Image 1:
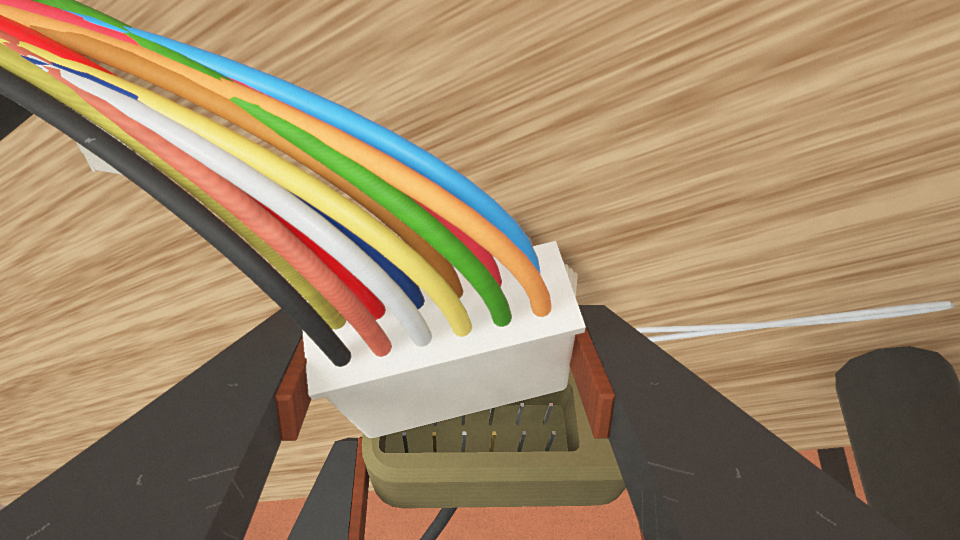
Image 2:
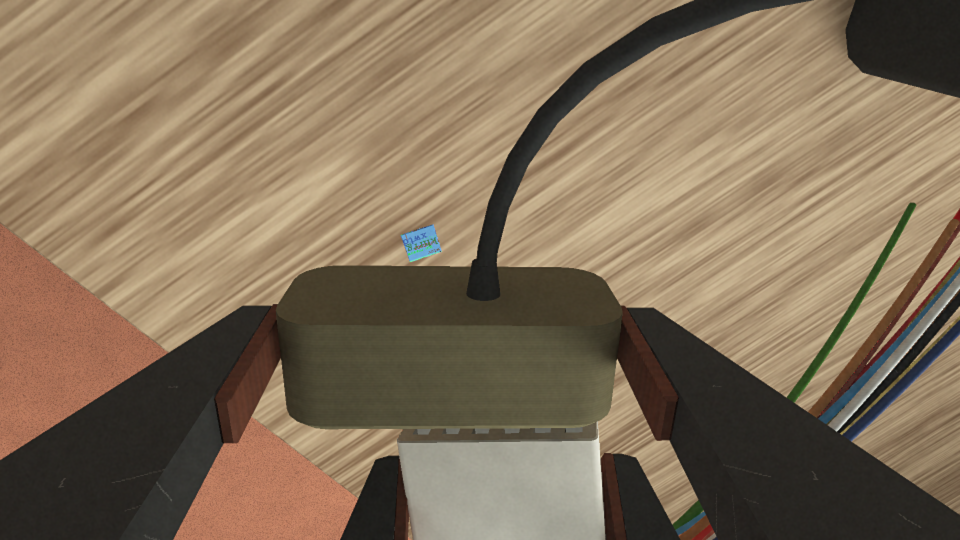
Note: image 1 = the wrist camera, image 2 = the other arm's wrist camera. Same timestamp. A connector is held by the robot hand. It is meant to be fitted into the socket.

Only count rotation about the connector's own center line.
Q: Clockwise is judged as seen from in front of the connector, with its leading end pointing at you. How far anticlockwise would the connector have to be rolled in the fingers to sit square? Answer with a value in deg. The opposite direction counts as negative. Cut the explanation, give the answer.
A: 12
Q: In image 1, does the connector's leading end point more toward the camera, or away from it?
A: Away
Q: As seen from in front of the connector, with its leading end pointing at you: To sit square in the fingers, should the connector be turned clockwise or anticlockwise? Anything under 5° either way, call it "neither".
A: Anticlockwise
